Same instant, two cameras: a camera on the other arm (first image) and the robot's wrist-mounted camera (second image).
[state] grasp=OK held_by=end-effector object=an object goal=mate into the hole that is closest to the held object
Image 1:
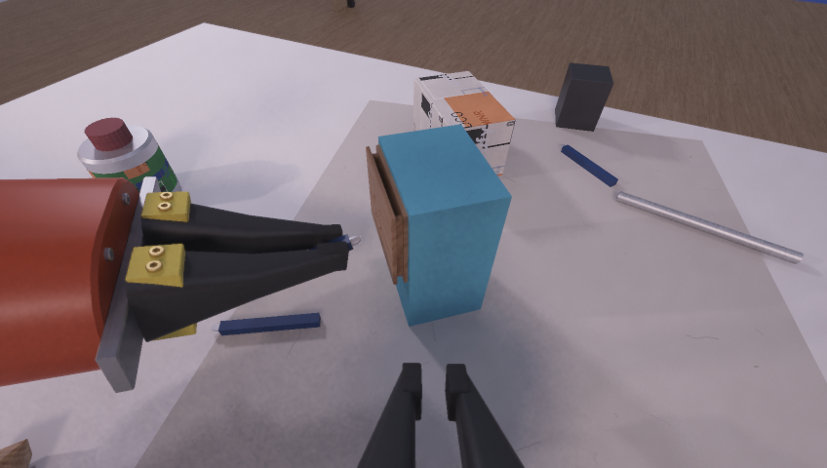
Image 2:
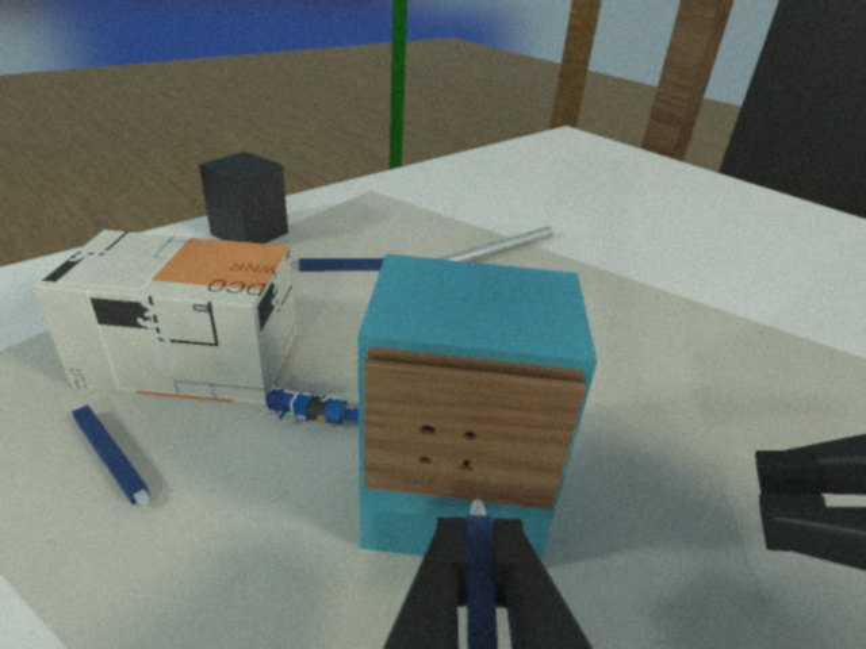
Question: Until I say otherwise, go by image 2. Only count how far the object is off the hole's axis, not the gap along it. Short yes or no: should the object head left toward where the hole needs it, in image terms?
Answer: Yes
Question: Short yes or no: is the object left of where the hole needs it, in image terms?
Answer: No
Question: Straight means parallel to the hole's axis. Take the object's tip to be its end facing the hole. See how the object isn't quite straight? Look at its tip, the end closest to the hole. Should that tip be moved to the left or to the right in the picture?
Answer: Right
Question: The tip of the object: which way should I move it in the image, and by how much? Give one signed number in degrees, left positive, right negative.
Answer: -4°
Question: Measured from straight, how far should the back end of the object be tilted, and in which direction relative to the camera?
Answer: 12°, toward the camera
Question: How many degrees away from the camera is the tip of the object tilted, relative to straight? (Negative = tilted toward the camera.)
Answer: -12°
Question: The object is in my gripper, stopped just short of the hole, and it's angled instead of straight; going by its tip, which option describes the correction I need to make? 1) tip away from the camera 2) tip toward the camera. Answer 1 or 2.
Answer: 1
